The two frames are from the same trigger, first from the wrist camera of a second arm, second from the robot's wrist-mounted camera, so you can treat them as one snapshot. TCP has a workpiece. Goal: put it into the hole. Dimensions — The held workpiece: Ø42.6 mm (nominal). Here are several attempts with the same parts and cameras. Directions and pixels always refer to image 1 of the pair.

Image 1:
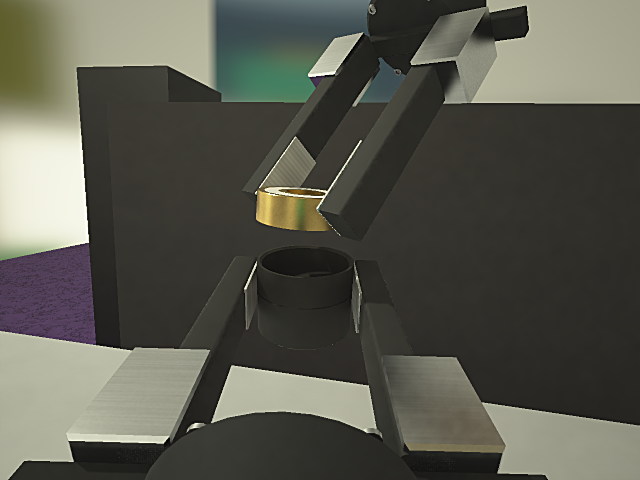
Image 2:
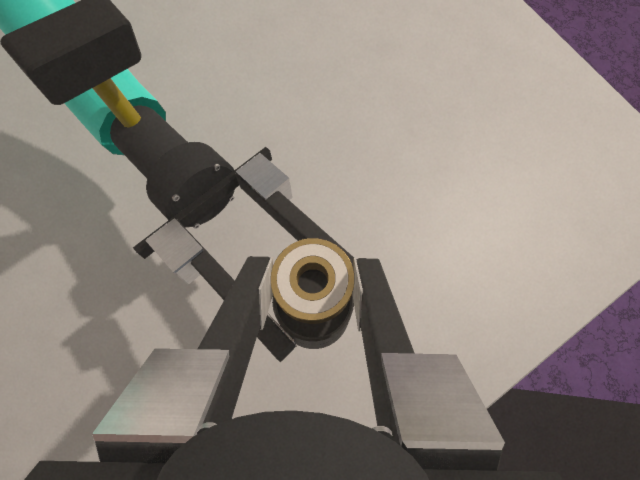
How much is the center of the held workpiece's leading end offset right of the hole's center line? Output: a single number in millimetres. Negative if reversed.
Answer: -3
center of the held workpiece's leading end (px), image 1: (301, 220)

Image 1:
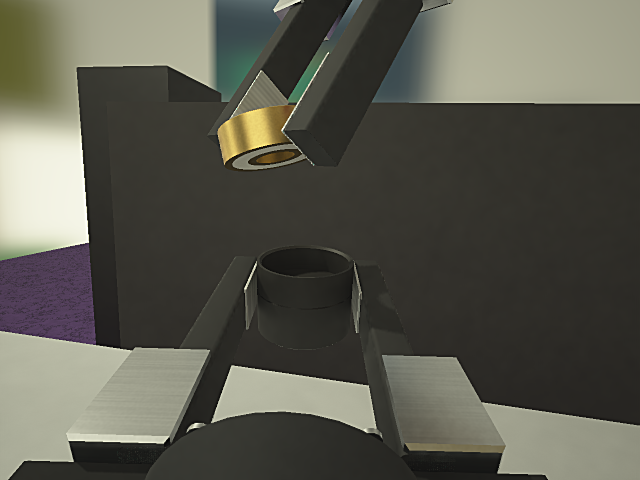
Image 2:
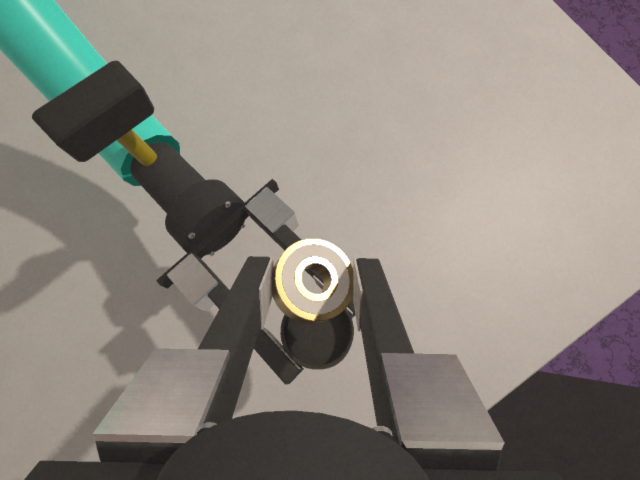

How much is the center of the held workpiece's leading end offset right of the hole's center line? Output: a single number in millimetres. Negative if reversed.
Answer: -14
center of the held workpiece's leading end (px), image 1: (275, 157)

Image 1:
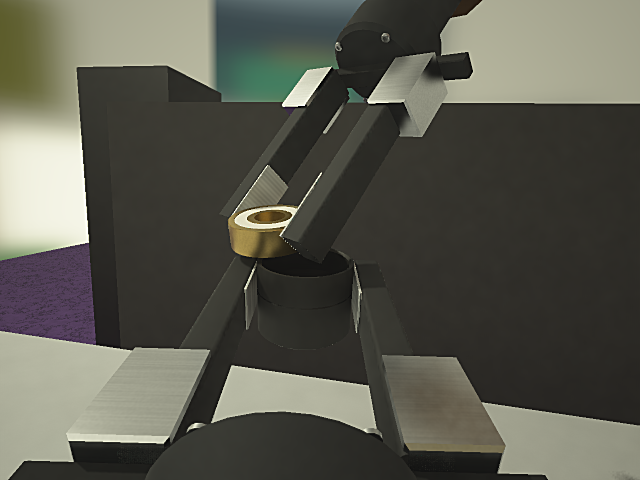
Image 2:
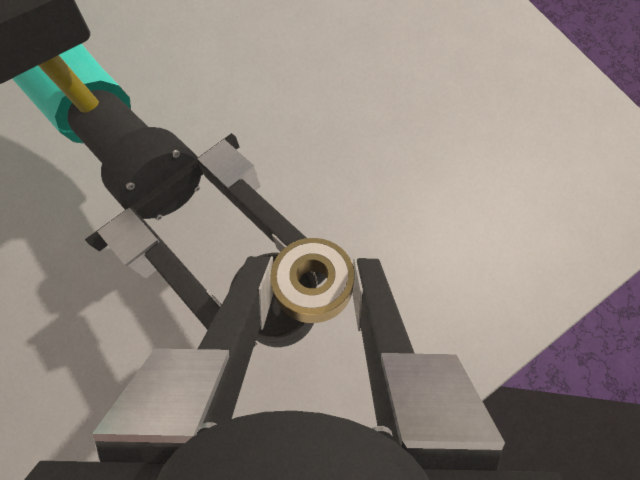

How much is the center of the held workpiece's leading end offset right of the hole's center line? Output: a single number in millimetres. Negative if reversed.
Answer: -17
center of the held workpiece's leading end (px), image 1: (272, 240)

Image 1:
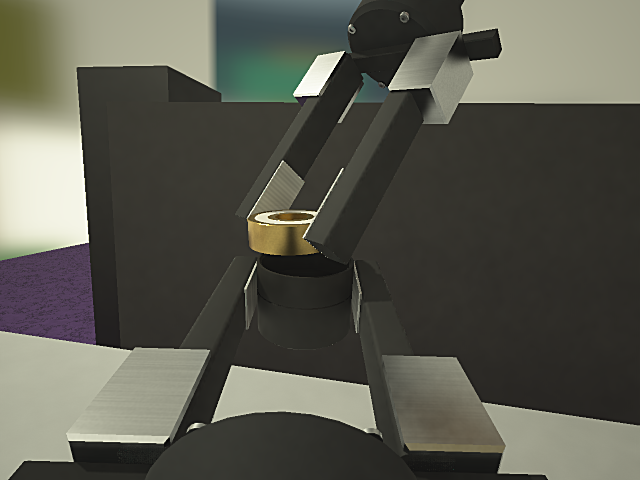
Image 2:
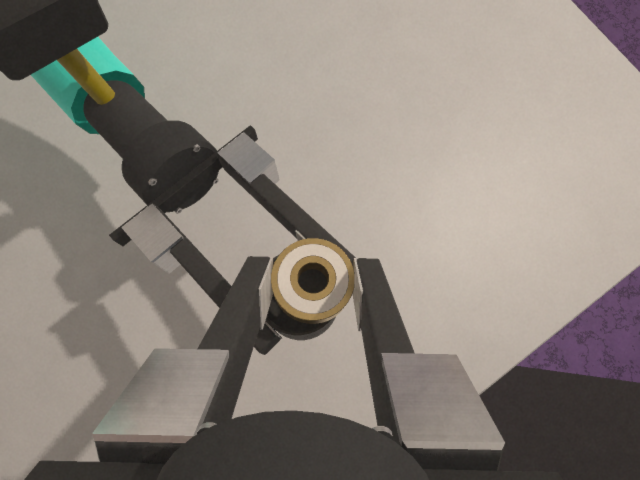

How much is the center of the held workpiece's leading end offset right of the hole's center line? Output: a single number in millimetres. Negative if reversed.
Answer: -7
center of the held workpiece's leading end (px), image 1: (291, 243)

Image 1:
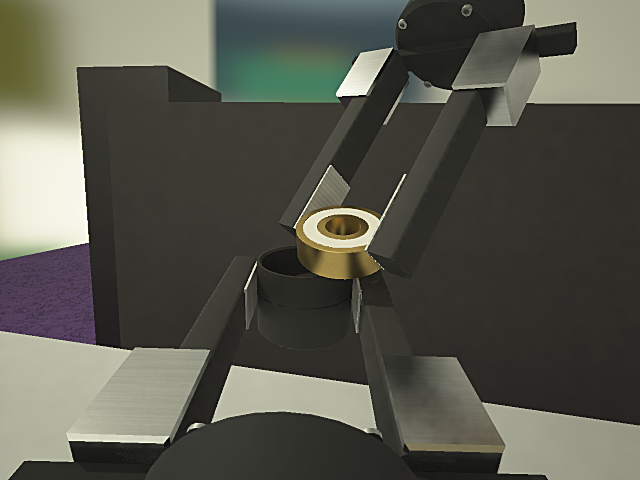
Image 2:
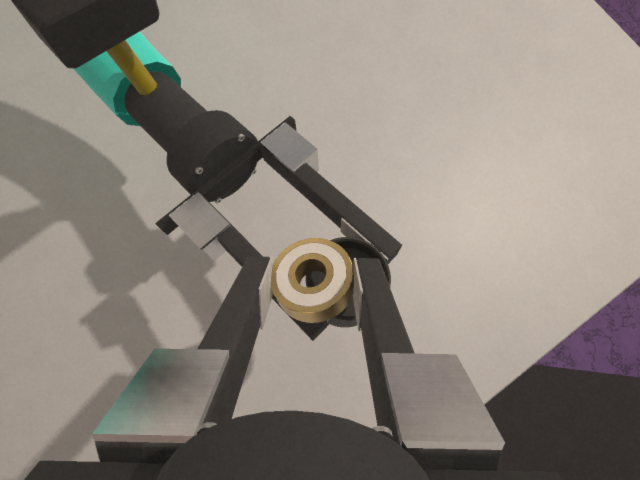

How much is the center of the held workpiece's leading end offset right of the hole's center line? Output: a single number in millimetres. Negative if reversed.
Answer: 18
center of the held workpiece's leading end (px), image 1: (342, 251)
